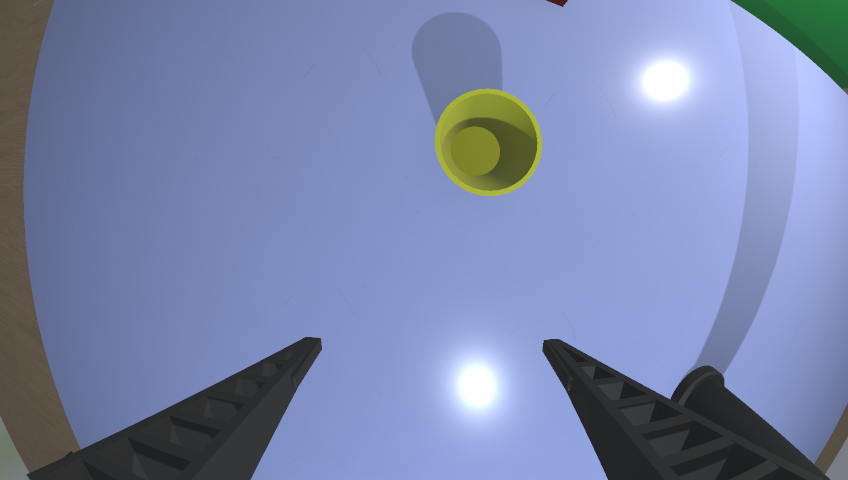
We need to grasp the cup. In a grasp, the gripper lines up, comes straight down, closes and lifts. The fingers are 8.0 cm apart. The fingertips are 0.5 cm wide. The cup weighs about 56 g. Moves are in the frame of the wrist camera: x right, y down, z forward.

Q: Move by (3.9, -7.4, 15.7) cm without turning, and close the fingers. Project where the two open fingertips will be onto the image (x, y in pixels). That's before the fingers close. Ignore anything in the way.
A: (426, 194) and (525, 195)

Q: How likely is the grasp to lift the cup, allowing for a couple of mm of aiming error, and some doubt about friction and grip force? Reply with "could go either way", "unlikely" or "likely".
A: unlikely
